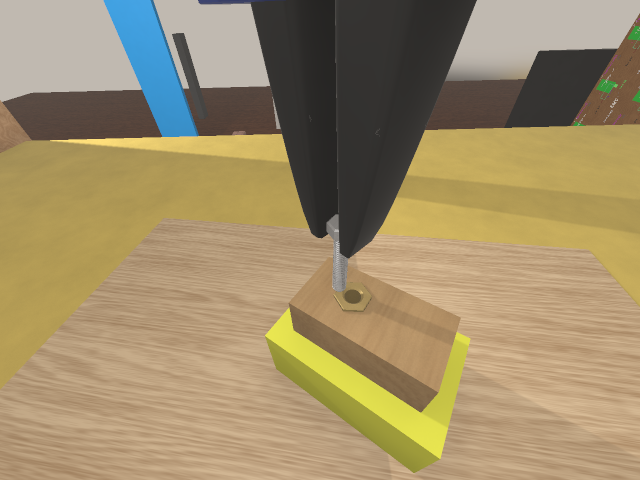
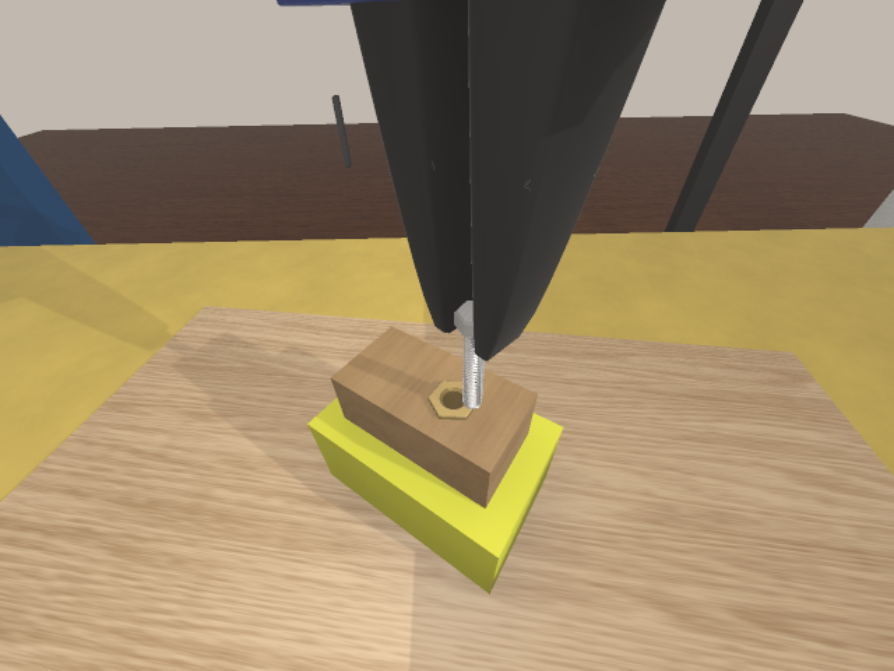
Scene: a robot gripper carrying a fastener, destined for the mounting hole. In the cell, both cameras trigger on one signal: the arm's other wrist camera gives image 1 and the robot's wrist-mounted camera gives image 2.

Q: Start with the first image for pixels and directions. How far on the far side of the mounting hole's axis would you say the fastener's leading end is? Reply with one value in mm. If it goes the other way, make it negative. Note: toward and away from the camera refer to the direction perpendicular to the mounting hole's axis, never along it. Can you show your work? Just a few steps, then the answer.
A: The first image: leading end at [339, 286], mounting hole at [352, 295]
The second image: leading end at [472, 401], mounting hole at [453, 398]
Let g be the gap along the axis, d the offset away from the first image's camera, and s the offset to the right in the first image
s ≈ -8.2 mm
In the first image it looks 3.7 mm out along the axis: 0.58 g + 0.81 d + 0.04 s = 3.7
In the second image it looks -1.6 mm out along the axis: 0.61 g - 0.78 d + 0.1 s = -1.6
Solving: g = 2.7 mm, d = 3.1 mm
Answer: 3.1

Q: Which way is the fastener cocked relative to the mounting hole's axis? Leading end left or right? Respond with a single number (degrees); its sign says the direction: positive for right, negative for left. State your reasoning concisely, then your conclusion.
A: Leading end at [339, 286]
20 mm back along its center line: [340, 263]
If it were straight, that would be at [340, 263]
The difference has a component of 0.1 px right
At about 1.91 px/mm, that's 0.1 / 1.91 = 0.1 mm
Its back end leans asin(0.1 / 20) = 0° that way
Answer: 0
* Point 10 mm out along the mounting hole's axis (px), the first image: [354, 284]
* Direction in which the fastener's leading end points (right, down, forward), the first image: [0.02, 0.74, 0.67]
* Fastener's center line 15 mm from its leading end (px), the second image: [473, 377]
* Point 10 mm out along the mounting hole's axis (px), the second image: [453, 382]
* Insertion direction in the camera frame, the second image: [0.02, 0.74, 0.67]
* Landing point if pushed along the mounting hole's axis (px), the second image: [472, 405]
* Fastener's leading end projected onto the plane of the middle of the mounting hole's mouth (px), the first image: [339, 289]
